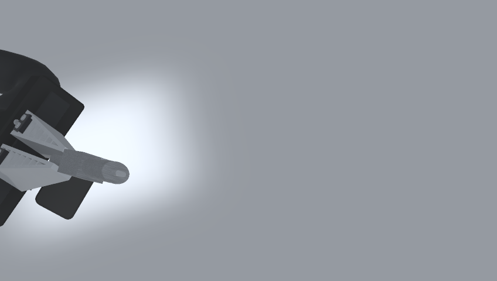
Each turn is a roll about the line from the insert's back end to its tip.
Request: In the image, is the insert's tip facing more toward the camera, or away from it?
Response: Toward
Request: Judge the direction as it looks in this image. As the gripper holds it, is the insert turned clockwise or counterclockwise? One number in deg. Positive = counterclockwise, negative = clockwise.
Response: 16.7
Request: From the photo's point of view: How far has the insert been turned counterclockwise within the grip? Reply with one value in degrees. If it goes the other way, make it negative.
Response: 16.7
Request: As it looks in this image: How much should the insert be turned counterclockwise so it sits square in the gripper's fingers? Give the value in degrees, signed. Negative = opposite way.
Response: -16.7
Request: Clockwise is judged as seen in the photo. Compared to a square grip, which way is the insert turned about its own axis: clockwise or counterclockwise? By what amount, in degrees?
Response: Counterclockwise, 16.7°
